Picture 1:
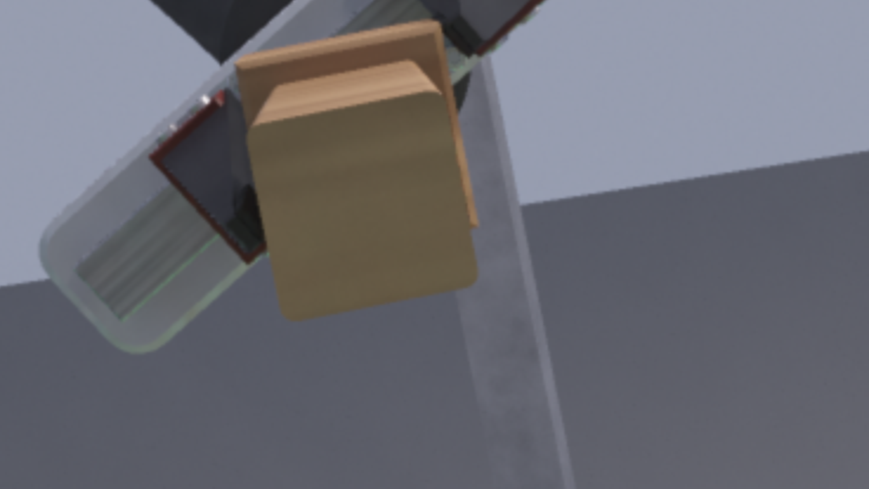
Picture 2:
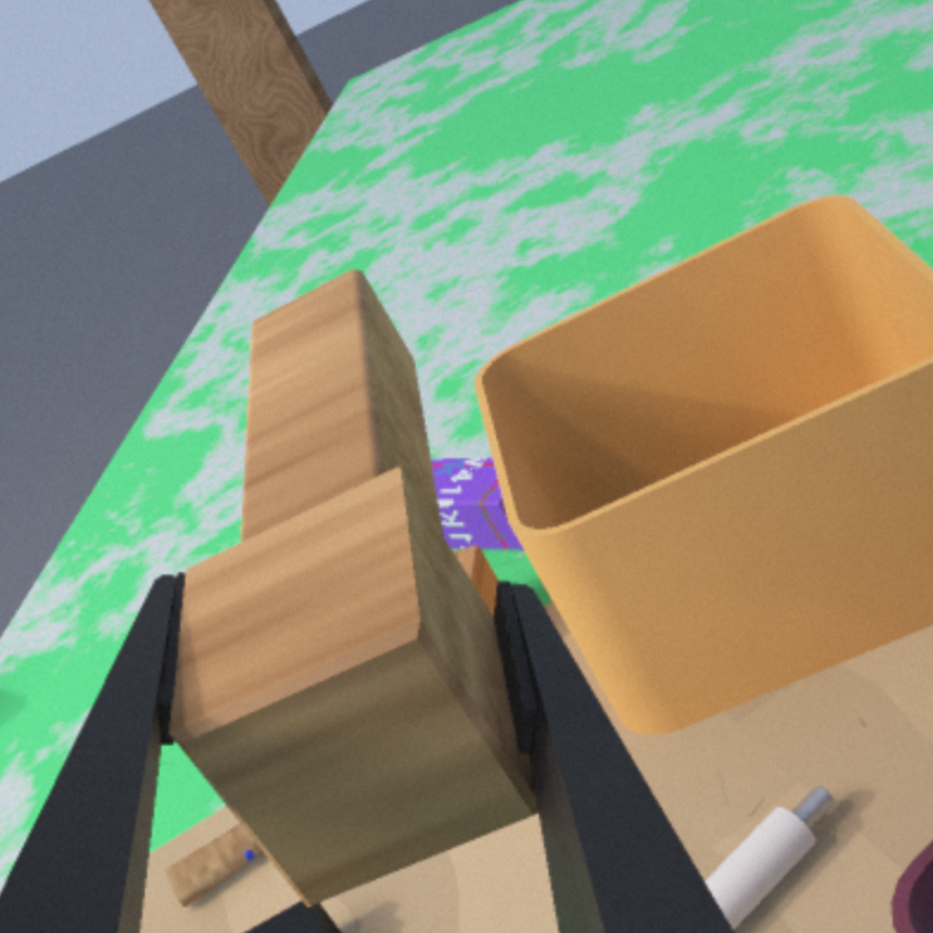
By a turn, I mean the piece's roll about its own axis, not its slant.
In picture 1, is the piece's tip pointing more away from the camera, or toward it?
Toward
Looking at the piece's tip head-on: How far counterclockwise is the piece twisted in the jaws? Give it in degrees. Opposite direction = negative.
-31
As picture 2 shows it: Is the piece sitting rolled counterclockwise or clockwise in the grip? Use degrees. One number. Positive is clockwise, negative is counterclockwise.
-31
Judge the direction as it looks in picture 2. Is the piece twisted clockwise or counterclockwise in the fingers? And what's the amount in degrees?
Counterclockwise, 31°
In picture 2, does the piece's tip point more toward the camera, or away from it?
Away
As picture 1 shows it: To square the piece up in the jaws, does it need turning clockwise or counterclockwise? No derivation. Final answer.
Counterclockwise
